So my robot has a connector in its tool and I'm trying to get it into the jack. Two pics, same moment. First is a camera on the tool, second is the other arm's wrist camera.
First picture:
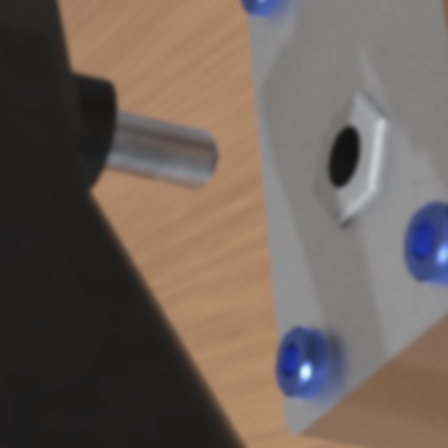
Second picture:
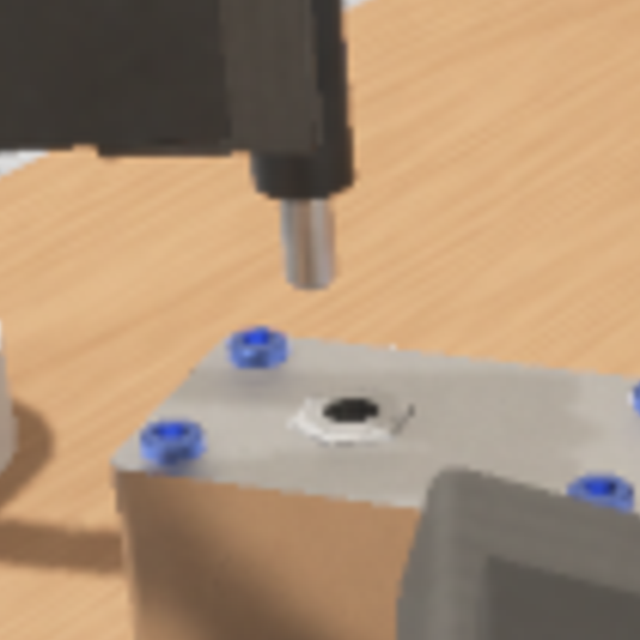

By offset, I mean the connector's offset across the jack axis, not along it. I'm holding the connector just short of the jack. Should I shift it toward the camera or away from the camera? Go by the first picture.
I should shift it away from the camera.

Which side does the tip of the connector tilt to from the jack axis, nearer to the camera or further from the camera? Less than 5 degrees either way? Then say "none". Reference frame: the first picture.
none

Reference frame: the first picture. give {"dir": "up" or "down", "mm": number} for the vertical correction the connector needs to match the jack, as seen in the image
{"dir": "up", "mm": 3.3}

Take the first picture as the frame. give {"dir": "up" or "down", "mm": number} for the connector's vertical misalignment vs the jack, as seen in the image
{"dir": "down", "mm": 3.3}
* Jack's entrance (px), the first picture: (344, 156)
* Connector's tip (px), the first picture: (209, 162)
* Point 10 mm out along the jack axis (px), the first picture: (246, 133)
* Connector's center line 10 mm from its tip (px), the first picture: (105, 138)
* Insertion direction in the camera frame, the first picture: [0.96, 0.22, 0.19]
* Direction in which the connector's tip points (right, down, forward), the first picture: [0.96, 0.22, 0.19]
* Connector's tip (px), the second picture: (312, 283)
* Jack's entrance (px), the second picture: (351, 411)
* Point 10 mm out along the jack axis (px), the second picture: (344, 323)
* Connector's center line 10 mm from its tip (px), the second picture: (304, 190)
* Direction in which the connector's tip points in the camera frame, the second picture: [0.02, 0.80, 0.61]
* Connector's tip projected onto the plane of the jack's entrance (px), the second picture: (322, 404)
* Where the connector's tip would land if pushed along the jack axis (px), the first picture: (345, 193)
